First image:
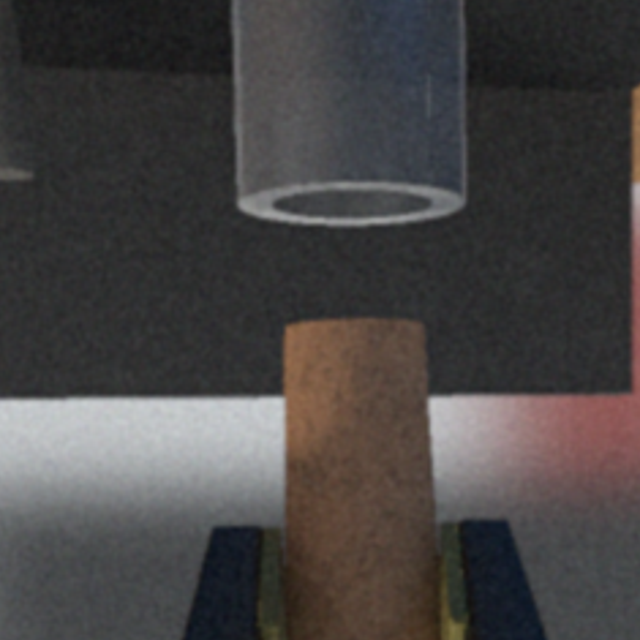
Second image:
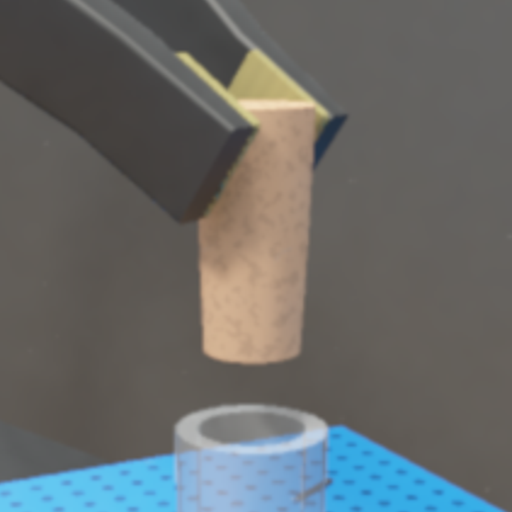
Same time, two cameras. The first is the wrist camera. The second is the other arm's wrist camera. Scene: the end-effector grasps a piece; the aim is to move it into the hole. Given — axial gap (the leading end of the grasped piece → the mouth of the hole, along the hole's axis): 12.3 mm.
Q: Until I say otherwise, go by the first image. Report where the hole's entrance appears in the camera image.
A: x=352, y=204
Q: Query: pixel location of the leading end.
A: x=354, y=326
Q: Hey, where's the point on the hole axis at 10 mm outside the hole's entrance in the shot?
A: x=354, y=303
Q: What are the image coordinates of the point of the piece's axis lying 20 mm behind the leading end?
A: x=360, y=519
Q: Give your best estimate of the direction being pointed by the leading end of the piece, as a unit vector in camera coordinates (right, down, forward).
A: [-0.03, -1.00, -0.09]
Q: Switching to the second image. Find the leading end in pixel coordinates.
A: x=252, y=350
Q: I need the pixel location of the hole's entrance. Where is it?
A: x=251, y=428
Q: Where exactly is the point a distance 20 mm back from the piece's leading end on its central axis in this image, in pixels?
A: x=253, y=214
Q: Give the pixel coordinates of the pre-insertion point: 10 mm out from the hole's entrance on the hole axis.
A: x=252, y=365
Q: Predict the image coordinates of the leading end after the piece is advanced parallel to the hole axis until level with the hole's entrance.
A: x=251, y=428
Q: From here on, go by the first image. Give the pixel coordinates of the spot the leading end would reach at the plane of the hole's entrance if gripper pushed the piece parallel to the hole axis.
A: x=352, y=204
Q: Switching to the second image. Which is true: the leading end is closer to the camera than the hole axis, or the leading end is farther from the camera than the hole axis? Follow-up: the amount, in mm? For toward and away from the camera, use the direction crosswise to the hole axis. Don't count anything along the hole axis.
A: 0.0 mm
